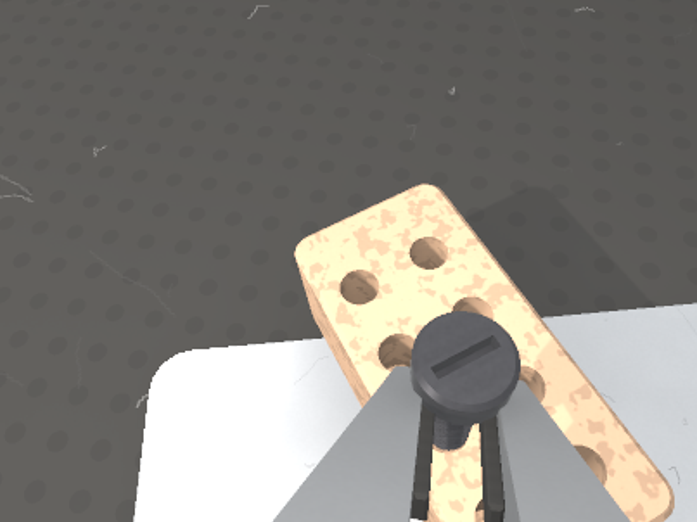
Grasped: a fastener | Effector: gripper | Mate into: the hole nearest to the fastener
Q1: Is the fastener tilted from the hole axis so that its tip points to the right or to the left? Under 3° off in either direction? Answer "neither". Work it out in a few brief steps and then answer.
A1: Tip at (447, 429)
30 mm back along its center line: (464, 365)
If it were straight, that would be at (459, 371)
The difference has a component of 3.4 px to the right
At about 7.16 px/mm, that's 3.4 / 7.16 = 0.5 mm
Its top leans asin(0.5 / 30) = 1° that way, so its tip points to the left
Answer: neither
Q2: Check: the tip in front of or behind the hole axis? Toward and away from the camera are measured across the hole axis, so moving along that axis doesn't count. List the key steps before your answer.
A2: Tip at (447, 429), hole at (445, 429)
Gap along the axis ≈ 7.9 mm
Pushed straight in, it lands at (444, 441)
Its miss has a component of 11.0 px toward the viewer
Scale that way ≈ 5.1 px/mm
Offset = 11.0 / 5.1 = 2.2 mm
Answer: In front
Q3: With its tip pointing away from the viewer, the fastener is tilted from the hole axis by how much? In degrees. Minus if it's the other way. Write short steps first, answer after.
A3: If it were straight, the fastener would be seen about 16° from end-on
It's seen about 18° from end-on
Its top leans 18 - 16 = 2° away from the viewer, so its tip points toward the viewer
Answer: -2
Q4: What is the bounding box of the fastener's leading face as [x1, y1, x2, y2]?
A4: [426, 409, 468, 450]
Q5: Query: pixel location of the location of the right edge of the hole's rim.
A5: (468, 435)
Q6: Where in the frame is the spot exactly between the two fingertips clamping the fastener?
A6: (457, 381)
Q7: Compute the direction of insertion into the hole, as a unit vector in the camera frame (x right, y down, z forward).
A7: [0.08, 0.54, 0.84]
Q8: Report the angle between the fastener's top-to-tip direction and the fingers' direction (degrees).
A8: 54
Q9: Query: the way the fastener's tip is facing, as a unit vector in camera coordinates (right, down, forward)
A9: [0.05, 0.57, 0.82]
